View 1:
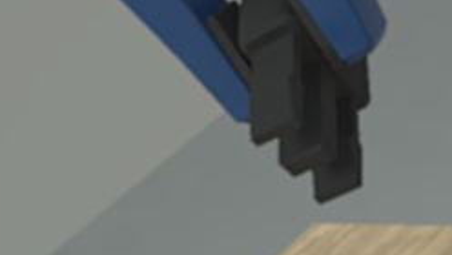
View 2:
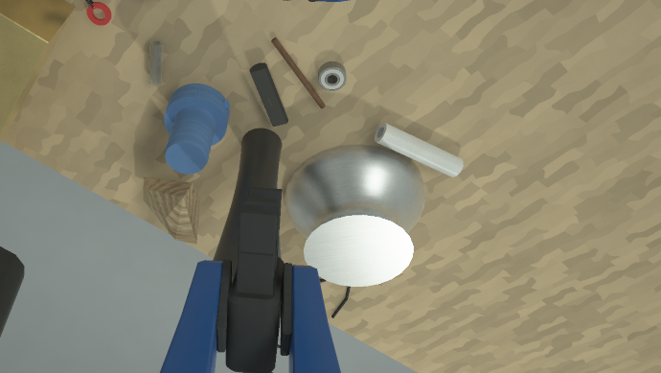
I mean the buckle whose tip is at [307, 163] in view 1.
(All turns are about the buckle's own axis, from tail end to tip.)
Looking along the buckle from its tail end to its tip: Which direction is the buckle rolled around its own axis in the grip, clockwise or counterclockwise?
counterclockwise
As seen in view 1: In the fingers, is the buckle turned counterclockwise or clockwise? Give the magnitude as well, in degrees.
clockwise, 4 degrees
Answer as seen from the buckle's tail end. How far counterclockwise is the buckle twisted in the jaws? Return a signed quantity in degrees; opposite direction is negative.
4
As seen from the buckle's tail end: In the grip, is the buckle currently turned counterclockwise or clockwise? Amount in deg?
counterclockwise, 4 degrees
